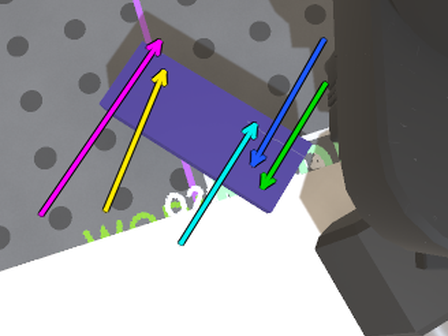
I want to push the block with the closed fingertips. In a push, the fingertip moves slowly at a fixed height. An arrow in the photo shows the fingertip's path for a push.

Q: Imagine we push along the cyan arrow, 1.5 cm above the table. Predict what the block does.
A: It slides, and turns counterclockwise by about 50° (seen from above).
